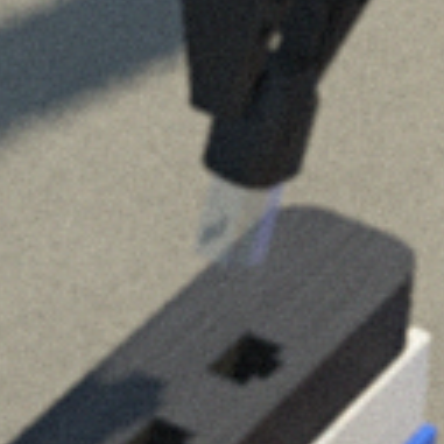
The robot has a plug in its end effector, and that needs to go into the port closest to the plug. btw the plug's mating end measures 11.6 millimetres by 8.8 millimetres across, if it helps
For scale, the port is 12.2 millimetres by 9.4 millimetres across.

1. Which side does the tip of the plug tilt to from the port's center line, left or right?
Left
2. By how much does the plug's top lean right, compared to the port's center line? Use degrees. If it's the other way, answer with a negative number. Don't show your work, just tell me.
+12
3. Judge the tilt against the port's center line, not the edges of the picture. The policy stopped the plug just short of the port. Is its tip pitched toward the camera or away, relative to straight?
Its tip is pitched toward the camera.
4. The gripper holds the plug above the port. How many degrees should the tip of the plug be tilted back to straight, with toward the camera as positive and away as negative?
-11°
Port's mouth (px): (244, 358)
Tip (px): (227, 251)
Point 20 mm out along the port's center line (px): (248, 262)
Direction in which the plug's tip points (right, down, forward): [-0.22, 0.83, 0.51]
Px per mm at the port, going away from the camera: 3.8
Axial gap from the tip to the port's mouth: 20.7 mm
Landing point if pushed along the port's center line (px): (224, 351)
